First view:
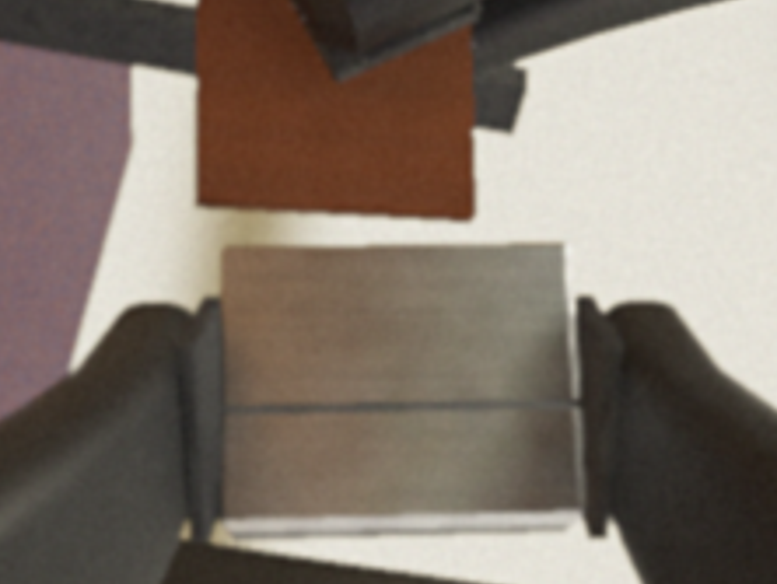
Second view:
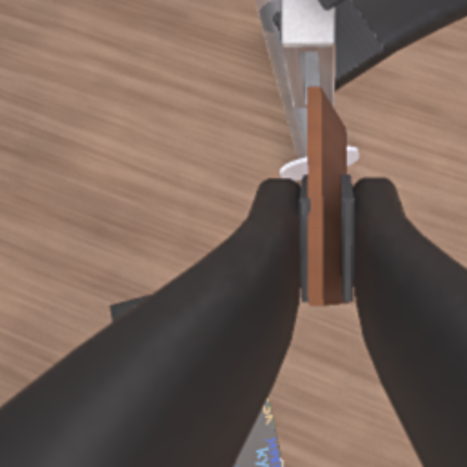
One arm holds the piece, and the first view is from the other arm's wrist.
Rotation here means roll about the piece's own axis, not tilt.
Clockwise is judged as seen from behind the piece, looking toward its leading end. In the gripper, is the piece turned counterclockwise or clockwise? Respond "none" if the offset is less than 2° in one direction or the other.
Counterclockwise
